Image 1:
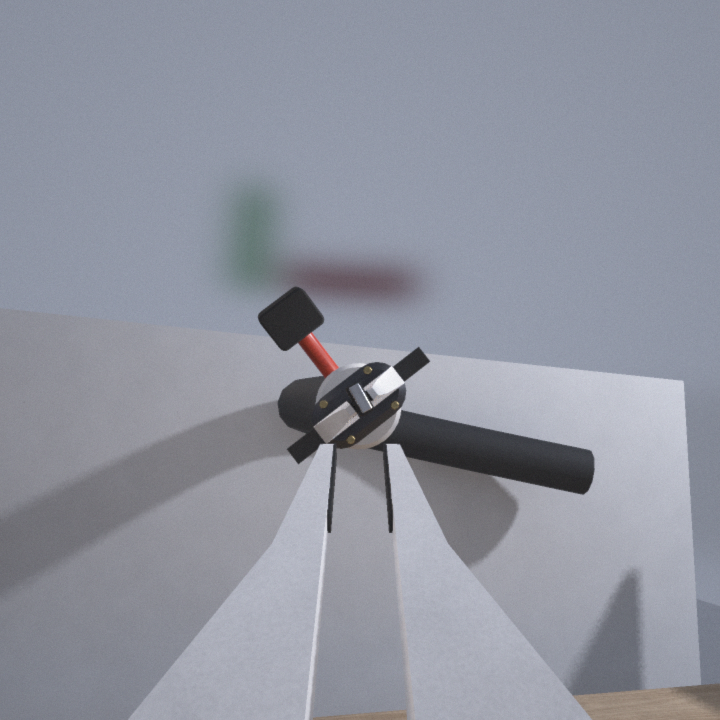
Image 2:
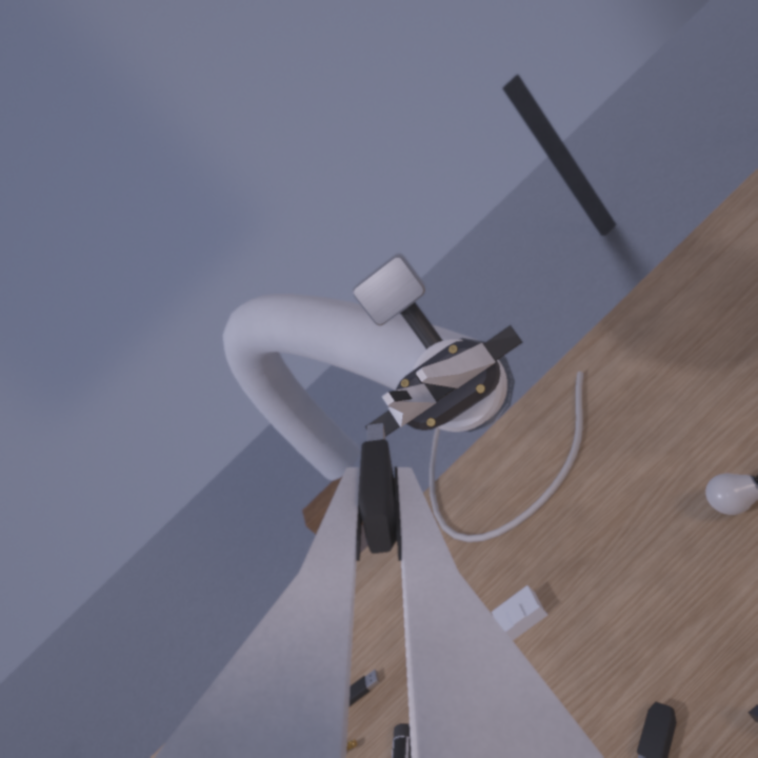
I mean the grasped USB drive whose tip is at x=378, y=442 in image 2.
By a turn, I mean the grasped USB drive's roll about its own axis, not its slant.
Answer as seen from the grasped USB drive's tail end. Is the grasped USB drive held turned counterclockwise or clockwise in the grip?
Counterclockwise
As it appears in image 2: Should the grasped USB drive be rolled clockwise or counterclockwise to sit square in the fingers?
Clockwise
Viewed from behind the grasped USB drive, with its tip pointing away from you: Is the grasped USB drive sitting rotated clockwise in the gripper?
No
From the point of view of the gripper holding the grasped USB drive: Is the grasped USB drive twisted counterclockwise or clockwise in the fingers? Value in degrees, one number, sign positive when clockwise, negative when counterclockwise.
-8
